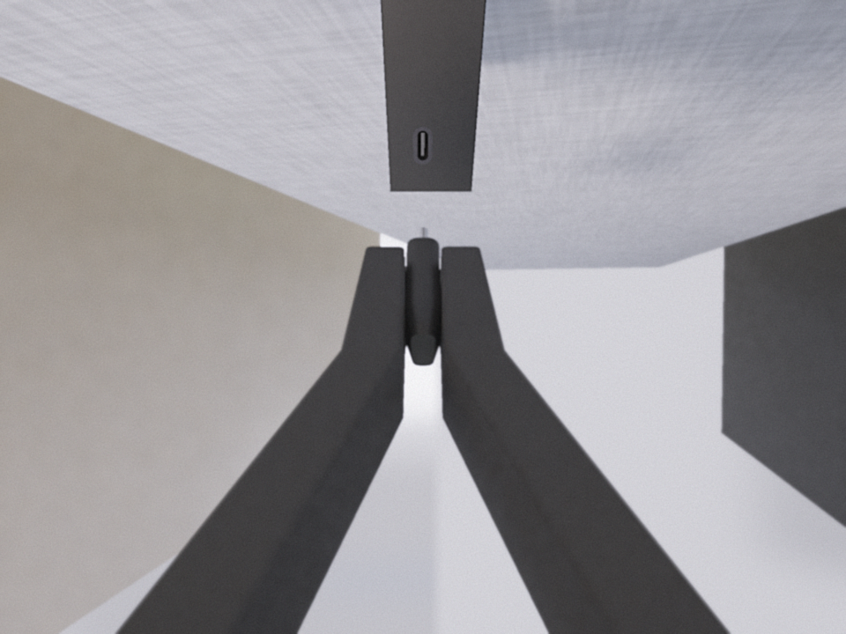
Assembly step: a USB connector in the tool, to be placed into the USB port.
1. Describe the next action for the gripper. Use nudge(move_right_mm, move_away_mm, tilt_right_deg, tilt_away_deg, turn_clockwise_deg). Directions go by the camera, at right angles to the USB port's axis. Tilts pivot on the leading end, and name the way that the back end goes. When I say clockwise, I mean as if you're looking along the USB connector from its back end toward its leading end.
nudge(0.0, 0.1, 0, 0, 0)

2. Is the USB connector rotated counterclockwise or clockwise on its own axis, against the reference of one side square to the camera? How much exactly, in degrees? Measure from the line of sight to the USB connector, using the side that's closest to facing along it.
0°
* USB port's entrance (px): [422, 145]
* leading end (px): [422, 242]
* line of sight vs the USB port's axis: 28°
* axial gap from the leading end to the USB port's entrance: 42.9 mm
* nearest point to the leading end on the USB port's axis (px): [422, 242]
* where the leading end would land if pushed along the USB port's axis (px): [422, 145]
